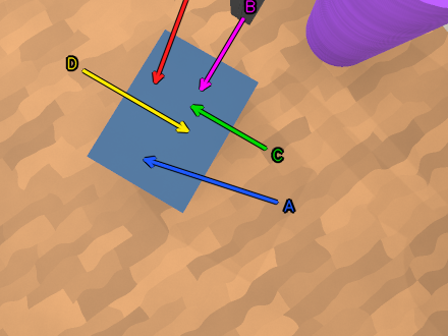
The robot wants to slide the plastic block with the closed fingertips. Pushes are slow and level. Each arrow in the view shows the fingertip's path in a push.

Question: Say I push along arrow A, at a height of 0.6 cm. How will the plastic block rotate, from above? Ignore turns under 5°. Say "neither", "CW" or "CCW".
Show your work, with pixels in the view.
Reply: The push goes from (276, 202) to (145, 159).
In the view, it goes mostly left.
The center of mass is at (178, 124).
The push's line passes below the center of mass.
Pushing left, below the center of mass, turns it clockwise.
Answer: CW
